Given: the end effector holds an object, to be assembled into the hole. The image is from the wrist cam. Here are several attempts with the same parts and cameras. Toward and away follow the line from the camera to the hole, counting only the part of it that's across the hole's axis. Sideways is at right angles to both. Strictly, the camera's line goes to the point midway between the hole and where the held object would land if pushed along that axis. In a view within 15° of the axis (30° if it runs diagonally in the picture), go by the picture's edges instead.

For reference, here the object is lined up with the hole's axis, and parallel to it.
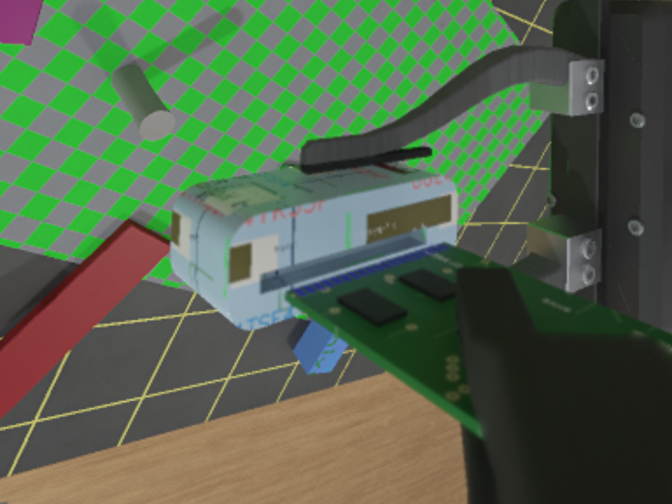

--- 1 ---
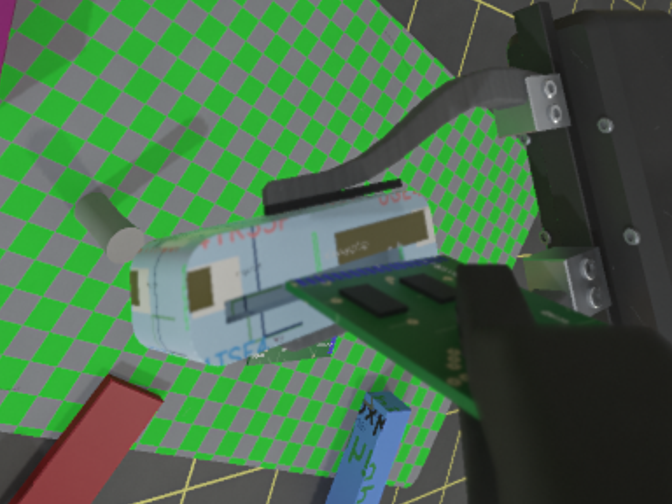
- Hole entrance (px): (325, 280)
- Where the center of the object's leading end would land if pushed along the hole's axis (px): (357, 269)

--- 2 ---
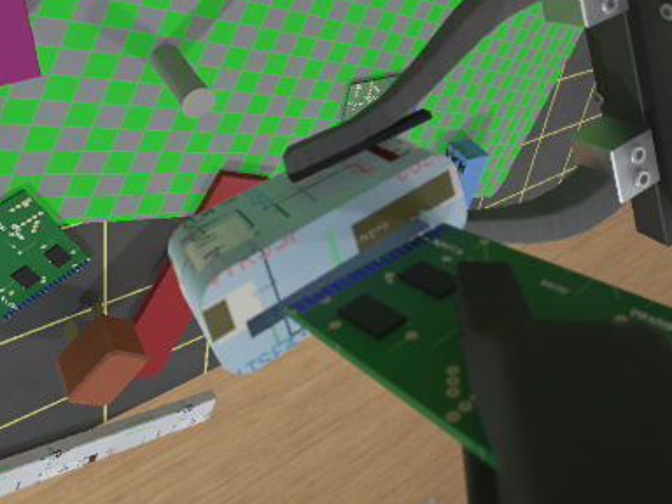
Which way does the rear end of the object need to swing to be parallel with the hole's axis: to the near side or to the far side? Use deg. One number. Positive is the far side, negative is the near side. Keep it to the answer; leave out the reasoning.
-4
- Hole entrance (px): (346, 269)
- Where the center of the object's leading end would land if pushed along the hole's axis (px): (364, 257)

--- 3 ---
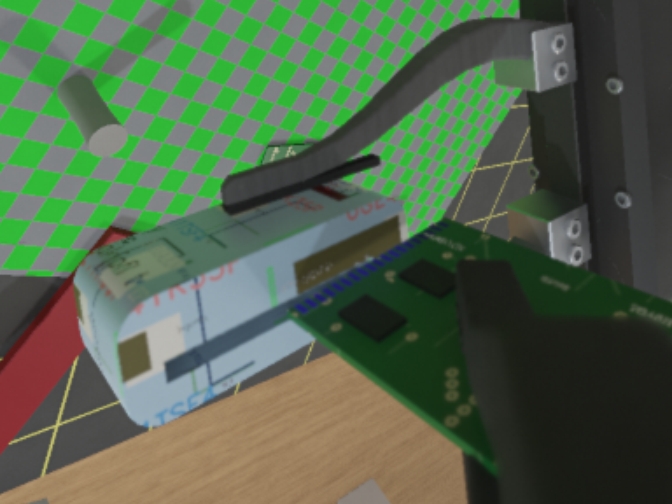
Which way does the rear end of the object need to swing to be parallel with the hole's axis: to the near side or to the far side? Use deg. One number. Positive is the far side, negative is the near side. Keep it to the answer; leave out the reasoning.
0
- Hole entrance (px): (281, 313)
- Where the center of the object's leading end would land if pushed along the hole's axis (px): (368, 259)

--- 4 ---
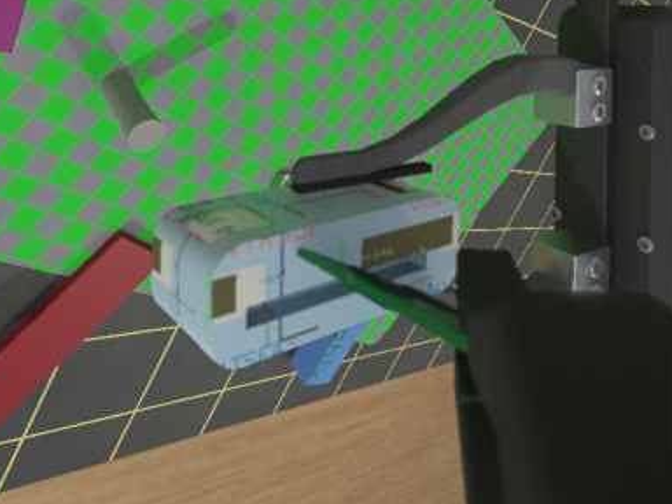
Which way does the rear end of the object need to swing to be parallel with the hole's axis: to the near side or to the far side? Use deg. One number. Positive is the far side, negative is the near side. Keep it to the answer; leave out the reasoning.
0
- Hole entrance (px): (346, 285)
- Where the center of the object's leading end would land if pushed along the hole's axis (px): (371, 277)

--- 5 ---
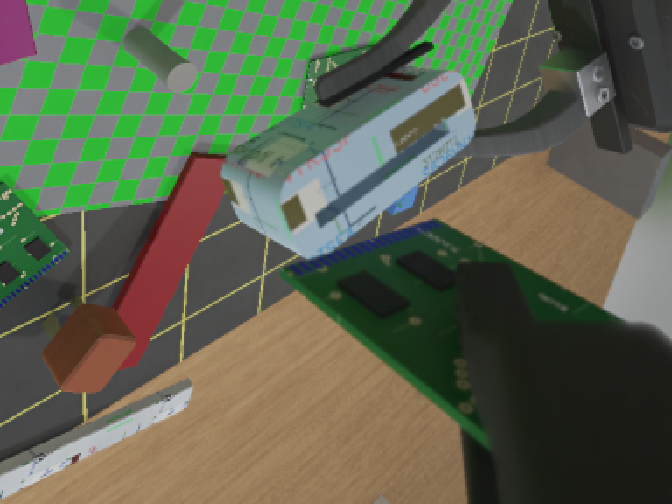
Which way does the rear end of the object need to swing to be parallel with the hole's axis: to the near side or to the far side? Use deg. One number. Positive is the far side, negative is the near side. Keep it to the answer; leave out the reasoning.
-8
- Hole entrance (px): (388, 169)
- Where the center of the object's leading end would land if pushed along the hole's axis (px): (323, 223)

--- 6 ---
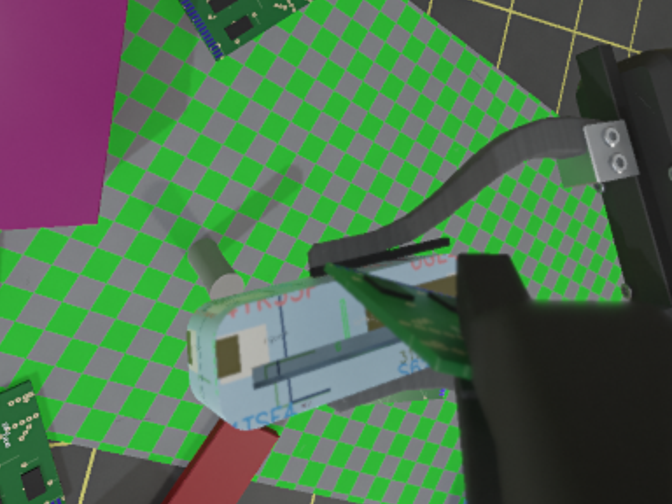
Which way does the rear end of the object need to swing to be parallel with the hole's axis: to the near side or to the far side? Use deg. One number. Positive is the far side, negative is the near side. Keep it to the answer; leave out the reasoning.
5
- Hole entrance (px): (354, 346)
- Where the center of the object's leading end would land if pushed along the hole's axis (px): (396, 289)

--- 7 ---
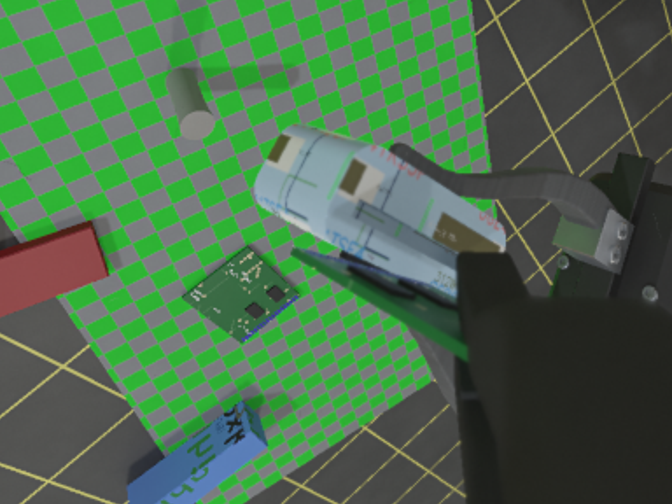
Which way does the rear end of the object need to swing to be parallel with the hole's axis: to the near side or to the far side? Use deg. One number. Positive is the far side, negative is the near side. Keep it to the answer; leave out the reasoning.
-3
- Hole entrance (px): (418, 241)
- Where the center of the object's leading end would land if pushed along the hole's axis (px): (355, 264)
